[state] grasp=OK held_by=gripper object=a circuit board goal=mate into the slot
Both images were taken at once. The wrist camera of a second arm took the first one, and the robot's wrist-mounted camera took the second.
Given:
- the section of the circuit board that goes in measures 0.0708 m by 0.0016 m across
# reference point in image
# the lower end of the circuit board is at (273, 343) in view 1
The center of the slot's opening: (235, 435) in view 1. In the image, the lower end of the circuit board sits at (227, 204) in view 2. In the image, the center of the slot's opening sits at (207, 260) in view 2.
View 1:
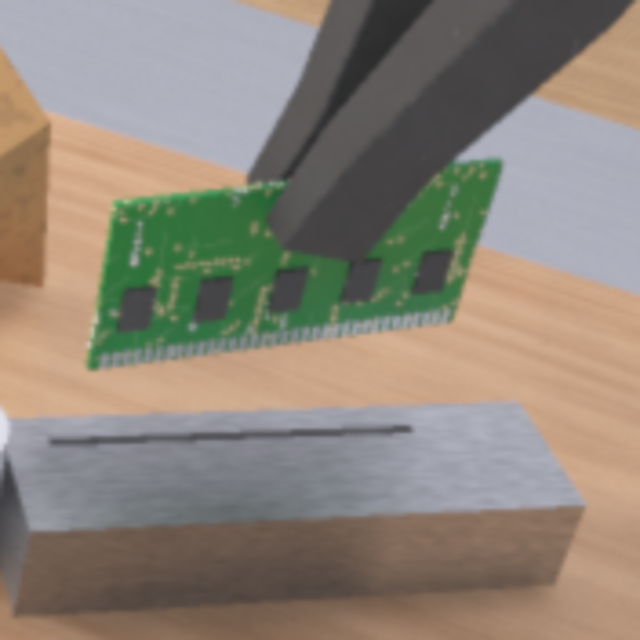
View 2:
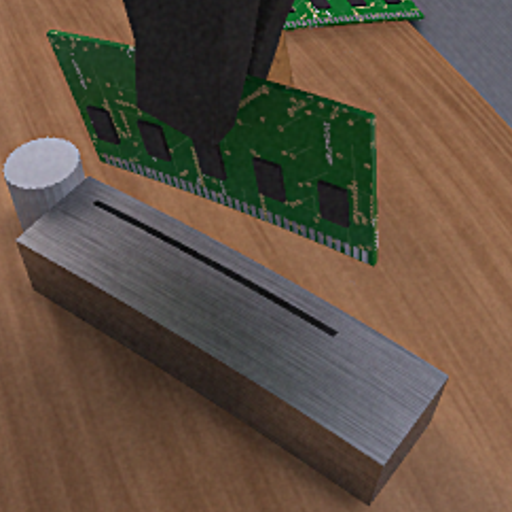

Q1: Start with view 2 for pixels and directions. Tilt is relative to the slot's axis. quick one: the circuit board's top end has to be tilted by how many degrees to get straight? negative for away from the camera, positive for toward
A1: -2°

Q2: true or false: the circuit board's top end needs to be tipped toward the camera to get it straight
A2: false

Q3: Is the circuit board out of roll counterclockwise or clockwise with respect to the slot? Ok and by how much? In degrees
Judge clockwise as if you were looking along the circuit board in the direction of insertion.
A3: 3° counterclockwise

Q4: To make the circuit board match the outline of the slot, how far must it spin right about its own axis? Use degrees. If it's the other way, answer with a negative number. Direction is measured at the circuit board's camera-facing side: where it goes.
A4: -3

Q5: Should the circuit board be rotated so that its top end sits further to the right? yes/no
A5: yes

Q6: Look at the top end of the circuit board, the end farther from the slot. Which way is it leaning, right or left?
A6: Left

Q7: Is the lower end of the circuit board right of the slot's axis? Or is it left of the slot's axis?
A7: Right

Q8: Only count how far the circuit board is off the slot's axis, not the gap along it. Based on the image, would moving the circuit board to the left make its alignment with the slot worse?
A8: No
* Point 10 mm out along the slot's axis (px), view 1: (246, 393)
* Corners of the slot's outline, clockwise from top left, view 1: (53, 438), (405, 425), (409, 433), (56, 446)
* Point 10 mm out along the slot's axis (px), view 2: (204, 231)
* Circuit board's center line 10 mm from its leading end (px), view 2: (220, 172)
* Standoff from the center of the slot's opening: 19 mm
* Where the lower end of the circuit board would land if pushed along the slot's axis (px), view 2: (230, 260)
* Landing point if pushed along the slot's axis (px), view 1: (251, 422)

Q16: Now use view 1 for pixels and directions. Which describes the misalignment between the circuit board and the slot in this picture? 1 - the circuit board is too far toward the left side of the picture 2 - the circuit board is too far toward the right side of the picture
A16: 2

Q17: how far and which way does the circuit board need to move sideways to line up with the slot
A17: 2 mm left
